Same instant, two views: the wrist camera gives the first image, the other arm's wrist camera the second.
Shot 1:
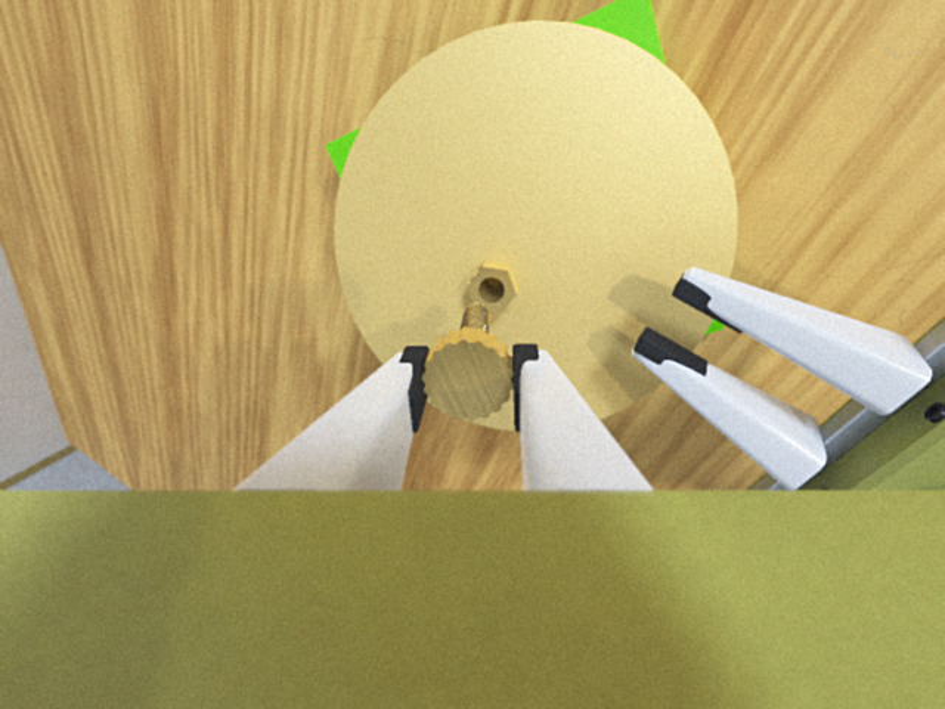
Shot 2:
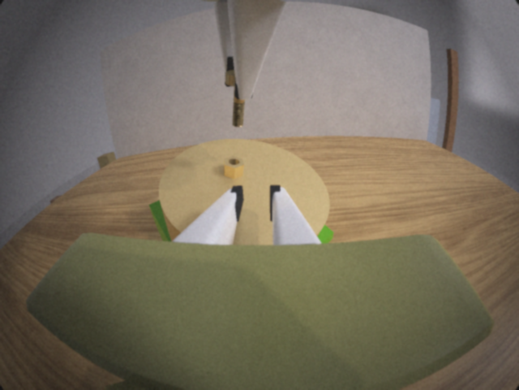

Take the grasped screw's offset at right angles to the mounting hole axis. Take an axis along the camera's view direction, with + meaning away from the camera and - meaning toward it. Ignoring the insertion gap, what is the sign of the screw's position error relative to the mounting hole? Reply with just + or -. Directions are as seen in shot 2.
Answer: +
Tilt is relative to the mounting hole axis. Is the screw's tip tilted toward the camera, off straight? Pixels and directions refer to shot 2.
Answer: No.
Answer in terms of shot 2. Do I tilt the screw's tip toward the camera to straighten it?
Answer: Yes.
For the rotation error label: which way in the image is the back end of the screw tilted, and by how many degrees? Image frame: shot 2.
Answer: Left, 3°
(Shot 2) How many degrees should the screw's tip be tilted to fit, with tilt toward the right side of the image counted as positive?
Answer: -3°
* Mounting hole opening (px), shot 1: (491, 290)
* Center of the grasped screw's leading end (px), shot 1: (476, 316)
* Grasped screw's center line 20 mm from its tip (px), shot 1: (472, 346)
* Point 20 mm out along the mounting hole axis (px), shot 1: (485, 305)
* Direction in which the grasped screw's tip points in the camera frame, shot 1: [0.05, -0.46, 0.89]
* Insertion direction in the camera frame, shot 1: [0.12, -0.38, 0.92]
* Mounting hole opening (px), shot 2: (233, 161)
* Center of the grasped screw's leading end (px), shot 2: (237, 124)
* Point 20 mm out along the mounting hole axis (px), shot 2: (236, 139)
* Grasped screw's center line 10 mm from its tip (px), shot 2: (238, 112)
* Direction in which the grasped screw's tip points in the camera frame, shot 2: [-0.11, 0.66, 0.74]
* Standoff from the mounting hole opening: 31.1 mm
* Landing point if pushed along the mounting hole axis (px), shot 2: (233, 160)
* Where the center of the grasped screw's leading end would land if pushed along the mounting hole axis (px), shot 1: (488, 290)
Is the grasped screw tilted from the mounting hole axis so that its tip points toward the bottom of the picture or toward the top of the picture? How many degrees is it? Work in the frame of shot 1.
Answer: 5 degrees up
